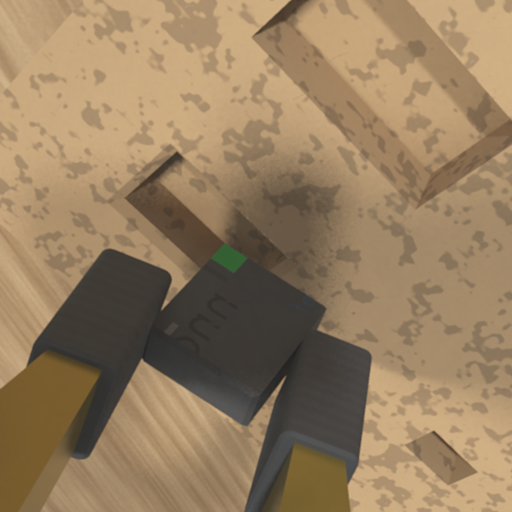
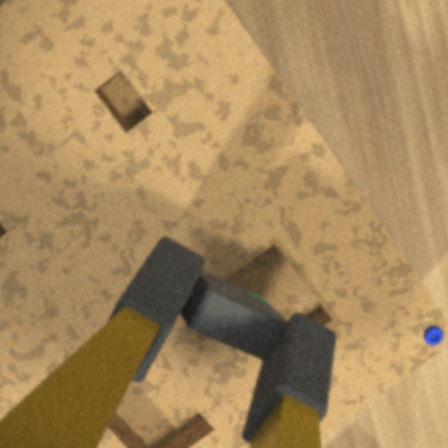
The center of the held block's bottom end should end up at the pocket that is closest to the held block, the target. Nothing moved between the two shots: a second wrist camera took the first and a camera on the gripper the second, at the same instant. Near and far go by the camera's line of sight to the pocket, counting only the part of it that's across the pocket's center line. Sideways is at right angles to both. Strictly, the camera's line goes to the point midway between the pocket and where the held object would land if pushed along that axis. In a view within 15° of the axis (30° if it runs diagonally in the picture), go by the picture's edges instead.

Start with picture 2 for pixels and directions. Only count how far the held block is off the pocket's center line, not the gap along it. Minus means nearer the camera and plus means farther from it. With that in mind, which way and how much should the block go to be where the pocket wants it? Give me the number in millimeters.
+6.7 mm
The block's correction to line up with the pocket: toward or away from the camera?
Away
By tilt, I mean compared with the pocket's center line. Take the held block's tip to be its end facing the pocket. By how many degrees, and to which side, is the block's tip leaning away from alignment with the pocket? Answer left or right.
12 degrees, left
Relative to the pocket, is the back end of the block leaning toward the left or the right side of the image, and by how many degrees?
Toward the right side, 12 degrees
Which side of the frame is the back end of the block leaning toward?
Right
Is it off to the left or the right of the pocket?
left
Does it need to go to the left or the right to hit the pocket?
right
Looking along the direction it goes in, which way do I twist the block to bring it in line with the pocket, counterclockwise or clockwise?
Twist it 24° clockwise.
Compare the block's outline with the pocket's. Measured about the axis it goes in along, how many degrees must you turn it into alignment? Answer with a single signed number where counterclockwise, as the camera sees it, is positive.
-24 degrees
